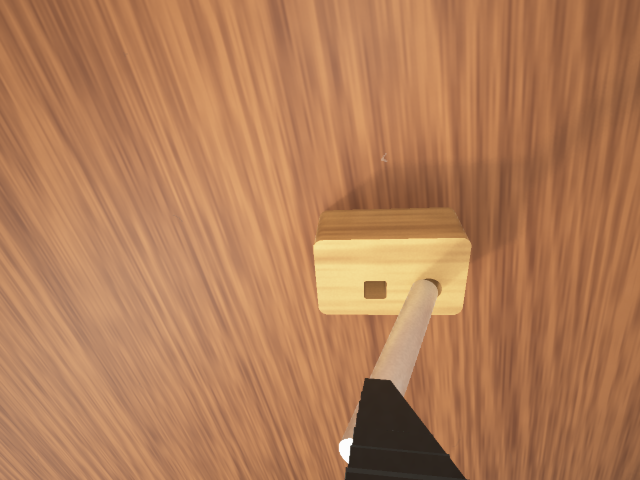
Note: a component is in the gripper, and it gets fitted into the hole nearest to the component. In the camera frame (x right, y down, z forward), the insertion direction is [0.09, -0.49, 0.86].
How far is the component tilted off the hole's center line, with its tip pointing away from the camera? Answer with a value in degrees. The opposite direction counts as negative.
+10
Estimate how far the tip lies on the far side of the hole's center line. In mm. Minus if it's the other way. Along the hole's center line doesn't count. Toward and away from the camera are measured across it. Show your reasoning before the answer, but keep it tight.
Tip at (424, 291), hole at (427, 289)
Gap along the axis ≈ 3.0 mm
Pushed straight in, it lands at (423, 286)
Its miss has a component of 4.4 px nearer to the camera
Scale that way ≈ 2.18 px/mm
Offset = 4.4 / 2.18 = 2.0 mm
=> -2.0
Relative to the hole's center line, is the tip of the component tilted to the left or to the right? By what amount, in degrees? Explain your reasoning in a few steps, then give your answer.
Tip at (424, 291)
30 mm back along its center line: (404, 342)
If it were straight, that would be at (439, 353)
The difference has a component of 31.5 px to the left
At about 3.44 px/mm, that's 31.5 / 3.44 = 9.2 mm
Its back end leans asin(9.2 / 30) = 18° that way, so its tip points to the right
=> 18° right
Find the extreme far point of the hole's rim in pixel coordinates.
(430, 300)
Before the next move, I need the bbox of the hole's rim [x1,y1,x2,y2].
[413, 278, 441, 300]
